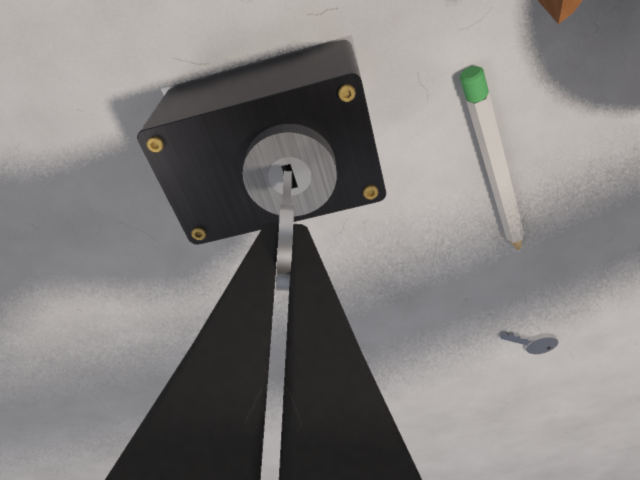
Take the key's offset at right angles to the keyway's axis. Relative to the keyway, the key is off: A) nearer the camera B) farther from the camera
A
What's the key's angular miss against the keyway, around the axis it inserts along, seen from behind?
20 degrees clockwise
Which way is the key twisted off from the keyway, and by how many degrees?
Clockwise, 20°
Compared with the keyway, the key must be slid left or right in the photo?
Right
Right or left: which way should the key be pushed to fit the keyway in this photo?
It should be pushed to the right.
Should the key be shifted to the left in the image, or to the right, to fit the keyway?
It should be shifted to the right.
